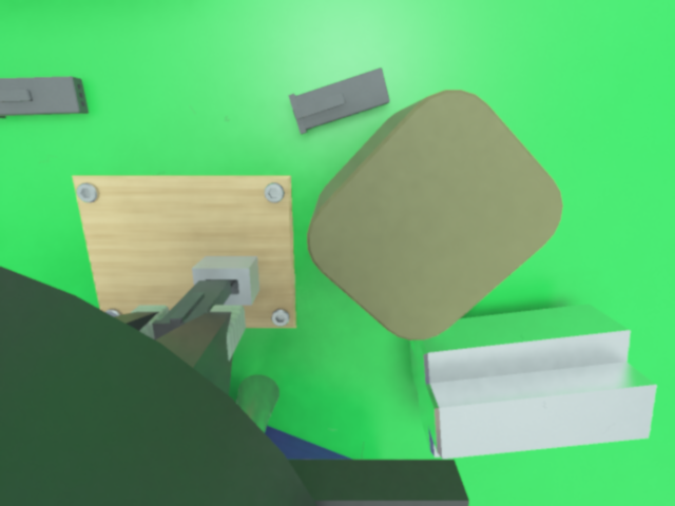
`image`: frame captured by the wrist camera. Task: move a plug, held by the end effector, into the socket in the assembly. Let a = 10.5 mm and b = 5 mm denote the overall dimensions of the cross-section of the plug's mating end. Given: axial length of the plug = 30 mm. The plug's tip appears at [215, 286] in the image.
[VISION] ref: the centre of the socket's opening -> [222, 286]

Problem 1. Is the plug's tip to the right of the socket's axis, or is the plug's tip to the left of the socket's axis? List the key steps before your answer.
Tip at [215, 286], socket at [222, 286]
Gap along the axis ≈ 0.2 mm
Pushed straight in, it lands at [215, 286]
Its miss has a component of 6.9 px to the left
Scale that way ≈ 3.03 px/mm
Offset = 6.9 / 3.03 = 2.3 mm
Final answer: Left
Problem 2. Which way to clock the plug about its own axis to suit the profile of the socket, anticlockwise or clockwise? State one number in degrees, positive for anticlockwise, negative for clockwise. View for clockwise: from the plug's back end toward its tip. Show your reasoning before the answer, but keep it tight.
Across its tip, its midline runs from [199, 287] to [231, 286]
Matched to the socket, that would run from [199, 286] to [231, 286]
So it's rolled about 1° anticlockwise
Final answer: -1
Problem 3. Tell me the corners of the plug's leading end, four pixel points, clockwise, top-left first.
[198, 280], [230, 279], [231, 293], [200, 294]
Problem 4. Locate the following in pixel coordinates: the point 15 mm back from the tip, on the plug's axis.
[198, 306]
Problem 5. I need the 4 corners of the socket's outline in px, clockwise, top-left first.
[204, 279], [238, 279], [239, 294], [206, 294]
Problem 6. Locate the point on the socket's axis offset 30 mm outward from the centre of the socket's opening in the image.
[186, 332]
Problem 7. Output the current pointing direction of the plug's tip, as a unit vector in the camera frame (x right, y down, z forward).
[0.00, -0.30, 0.95]
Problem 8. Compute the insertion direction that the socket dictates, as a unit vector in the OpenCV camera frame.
[0.00, -0.29, 0.96]
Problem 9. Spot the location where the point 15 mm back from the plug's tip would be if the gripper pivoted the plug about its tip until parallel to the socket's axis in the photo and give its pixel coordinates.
[198, 306]
